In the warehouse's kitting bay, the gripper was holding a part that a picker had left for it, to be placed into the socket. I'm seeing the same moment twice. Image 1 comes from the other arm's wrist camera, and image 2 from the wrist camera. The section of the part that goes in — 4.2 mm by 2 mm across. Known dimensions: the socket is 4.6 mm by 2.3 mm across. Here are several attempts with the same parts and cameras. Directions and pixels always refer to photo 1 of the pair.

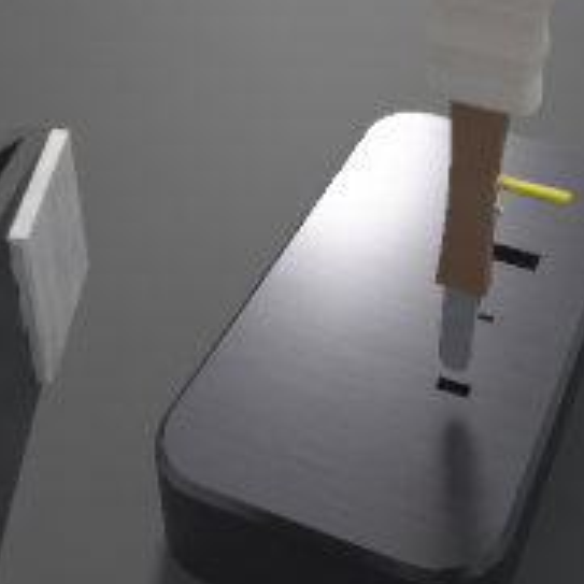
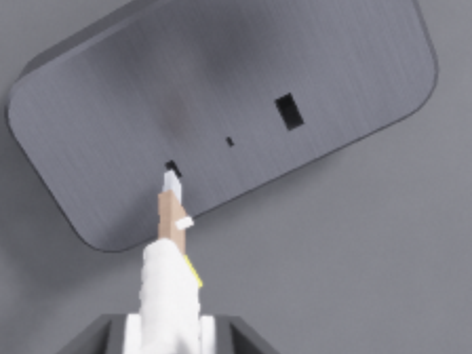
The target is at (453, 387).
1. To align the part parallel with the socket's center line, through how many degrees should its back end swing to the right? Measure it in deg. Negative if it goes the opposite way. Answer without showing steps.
0
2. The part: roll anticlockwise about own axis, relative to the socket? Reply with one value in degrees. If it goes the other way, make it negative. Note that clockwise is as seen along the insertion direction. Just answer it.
0
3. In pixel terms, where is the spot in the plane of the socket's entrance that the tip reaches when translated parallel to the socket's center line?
(453, 387)
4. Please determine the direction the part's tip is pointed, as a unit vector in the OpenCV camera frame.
[-0.01, 0.81, 0.59]
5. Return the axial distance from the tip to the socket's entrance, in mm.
4

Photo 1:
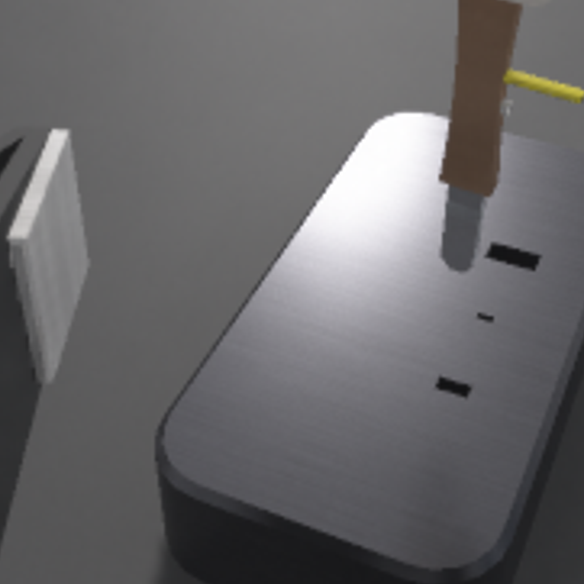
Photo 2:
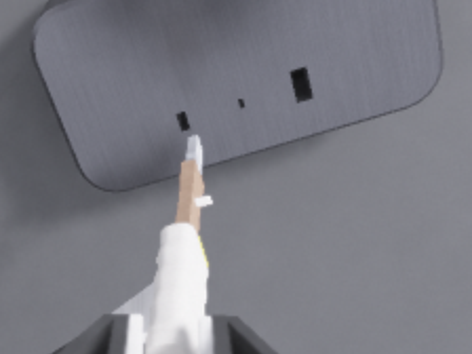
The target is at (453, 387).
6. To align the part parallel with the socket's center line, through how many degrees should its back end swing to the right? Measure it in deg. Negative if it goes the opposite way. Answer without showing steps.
-1
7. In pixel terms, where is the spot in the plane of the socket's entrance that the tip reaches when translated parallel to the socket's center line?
(448, 366)
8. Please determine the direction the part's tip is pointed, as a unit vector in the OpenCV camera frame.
[-0.01, 0.75, 0.66]
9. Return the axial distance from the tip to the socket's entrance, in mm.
18

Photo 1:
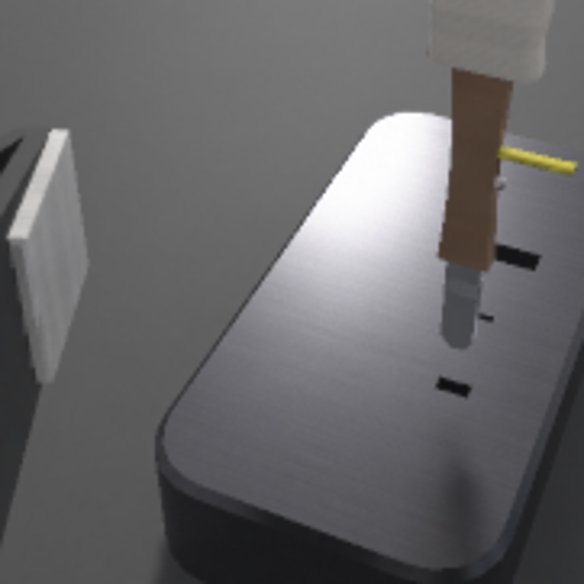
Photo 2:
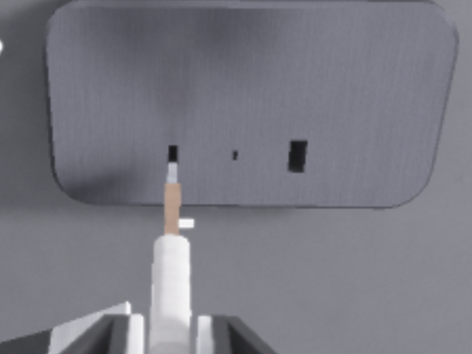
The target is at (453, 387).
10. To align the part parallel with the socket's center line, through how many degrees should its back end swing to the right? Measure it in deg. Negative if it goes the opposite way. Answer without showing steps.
0
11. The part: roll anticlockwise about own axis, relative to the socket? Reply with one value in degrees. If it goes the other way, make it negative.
0
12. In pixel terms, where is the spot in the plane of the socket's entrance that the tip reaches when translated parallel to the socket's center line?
(453, 387)
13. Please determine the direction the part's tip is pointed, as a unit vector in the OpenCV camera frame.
[0.00, 0.81, 0.59]
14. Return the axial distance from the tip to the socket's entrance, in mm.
8

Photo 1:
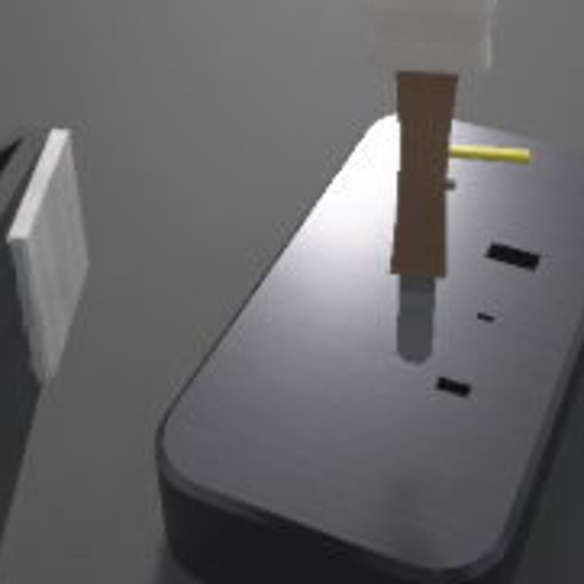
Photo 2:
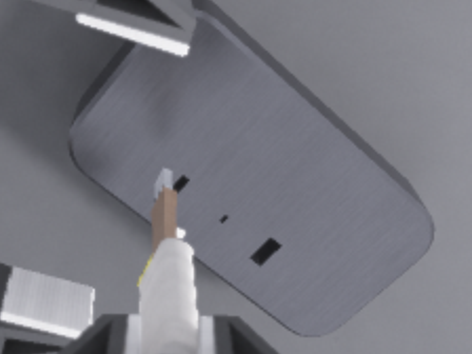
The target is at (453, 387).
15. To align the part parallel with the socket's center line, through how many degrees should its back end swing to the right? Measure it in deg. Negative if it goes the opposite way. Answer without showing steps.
1
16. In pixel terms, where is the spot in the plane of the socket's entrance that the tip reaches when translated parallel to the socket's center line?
(409, 423)
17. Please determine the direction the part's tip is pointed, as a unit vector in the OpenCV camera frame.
[0.01, 0.82, 0.58]
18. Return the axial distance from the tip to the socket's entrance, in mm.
11

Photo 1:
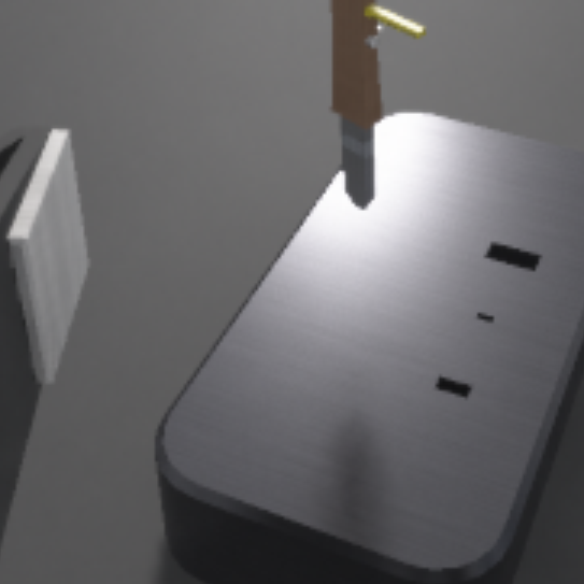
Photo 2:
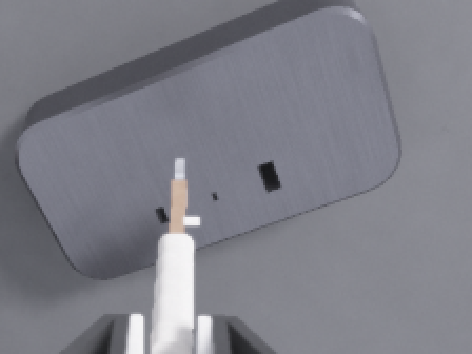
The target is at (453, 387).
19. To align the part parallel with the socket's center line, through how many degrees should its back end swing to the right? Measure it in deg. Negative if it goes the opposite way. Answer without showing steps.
2
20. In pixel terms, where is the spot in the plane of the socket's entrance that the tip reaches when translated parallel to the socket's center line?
(357, 291)
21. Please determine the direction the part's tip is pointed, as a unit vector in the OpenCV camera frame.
[0.04, 0.81, 0.59]
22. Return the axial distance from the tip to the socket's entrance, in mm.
16
